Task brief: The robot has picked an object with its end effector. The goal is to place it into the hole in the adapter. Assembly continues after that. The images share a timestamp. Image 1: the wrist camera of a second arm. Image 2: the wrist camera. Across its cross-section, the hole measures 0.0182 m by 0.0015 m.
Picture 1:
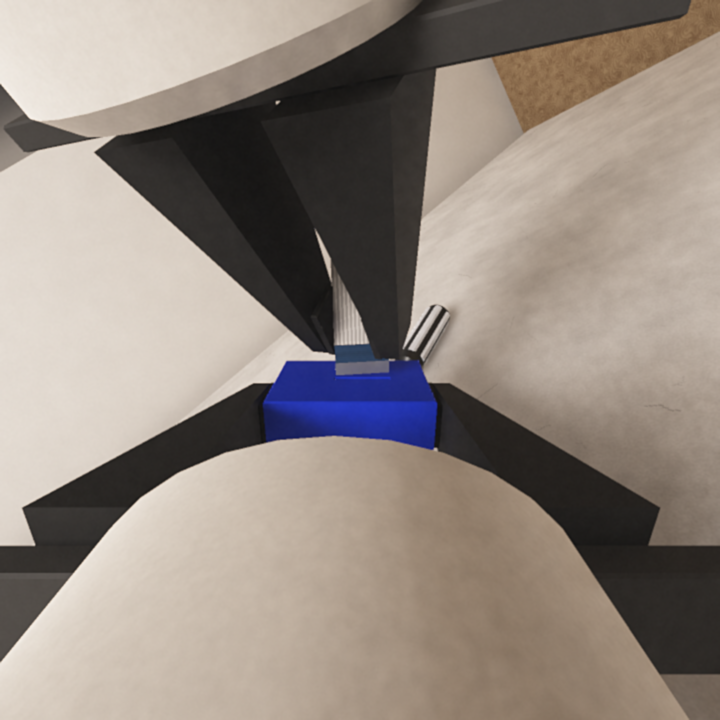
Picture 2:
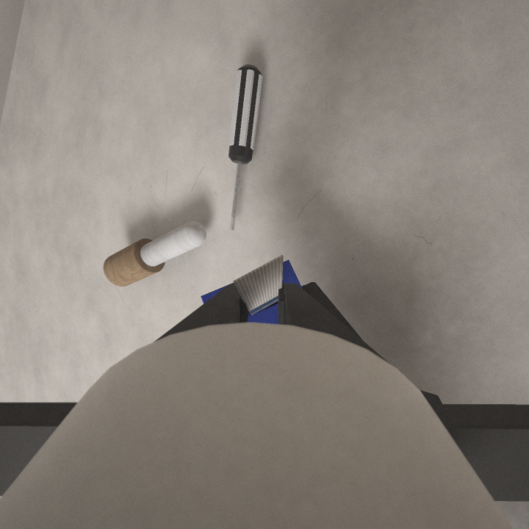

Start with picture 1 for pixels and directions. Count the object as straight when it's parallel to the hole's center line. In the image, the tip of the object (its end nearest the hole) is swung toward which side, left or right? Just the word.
right

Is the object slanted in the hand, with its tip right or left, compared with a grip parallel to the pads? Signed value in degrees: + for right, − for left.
2

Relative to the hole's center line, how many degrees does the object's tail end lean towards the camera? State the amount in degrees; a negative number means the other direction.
-6

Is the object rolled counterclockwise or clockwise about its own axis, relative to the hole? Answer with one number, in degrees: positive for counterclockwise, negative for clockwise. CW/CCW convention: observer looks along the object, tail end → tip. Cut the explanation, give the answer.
5

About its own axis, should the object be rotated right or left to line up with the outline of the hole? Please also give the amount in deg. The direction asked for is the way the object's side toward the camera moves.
Left, 5°

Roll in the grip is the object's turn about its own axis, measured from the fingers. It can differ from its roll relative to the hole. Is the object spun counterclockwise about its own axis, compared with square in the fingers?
Yes

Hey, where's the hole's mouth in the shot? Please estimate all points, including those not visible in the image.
[362, 378]

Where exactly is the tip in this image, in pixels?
[362, 373]

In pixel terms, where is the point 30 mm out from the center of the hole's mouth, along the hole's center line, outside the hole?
[362, 287]

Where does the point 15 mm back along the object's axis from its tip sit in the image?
[361, 328]

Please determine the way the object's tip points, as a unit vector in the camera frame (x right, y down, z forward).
[0.03, 0.97, 0.23]

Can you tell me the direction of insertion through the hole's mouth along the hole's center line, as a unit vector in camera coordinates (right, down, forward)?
[0.00, 0.94, 0.33]

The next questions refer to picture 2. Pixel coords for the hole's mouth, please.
[266, 306]

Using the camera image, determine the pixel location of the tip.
[266, 306]

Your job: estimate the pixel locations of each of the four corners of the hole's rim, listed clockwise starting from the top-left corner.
[249, 312], [281, 298], [282, 301], [250, 315]

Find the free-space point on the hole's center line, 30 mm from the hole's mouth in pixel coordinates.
[268, 298]

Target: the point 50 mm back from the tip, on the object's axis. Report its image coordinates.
[260, 276]

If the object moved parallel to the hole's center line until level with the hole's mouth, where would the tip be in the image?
[266, 306]

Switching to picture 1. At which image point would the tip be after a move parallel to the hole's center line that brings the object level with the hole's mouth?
[362, 378]

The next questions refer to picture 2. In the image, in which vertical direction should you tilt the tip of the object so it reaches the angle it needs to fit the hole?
Up

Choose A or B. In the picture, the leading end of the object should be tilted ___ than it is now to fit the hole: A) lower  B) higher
B
